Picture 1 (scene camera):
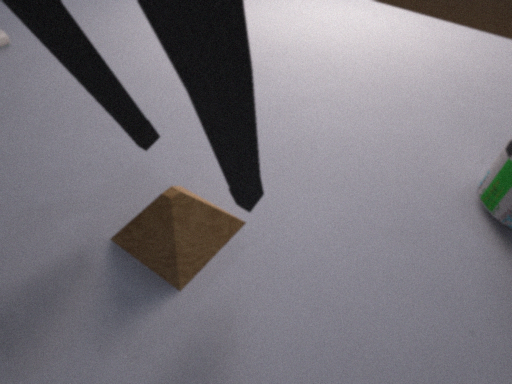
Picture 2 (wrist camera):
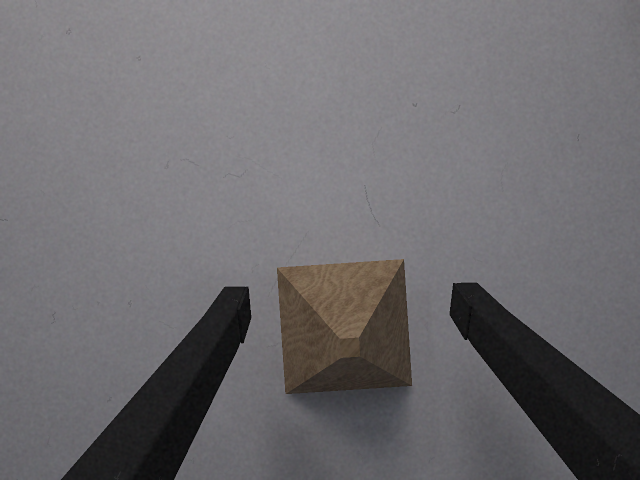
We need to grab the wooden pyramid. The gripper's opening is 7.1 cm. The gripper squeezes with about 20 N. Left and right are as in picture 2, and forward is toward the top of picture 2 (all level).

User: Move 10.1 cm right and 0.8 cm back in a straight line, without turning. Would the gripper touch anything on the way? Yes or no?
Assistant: No
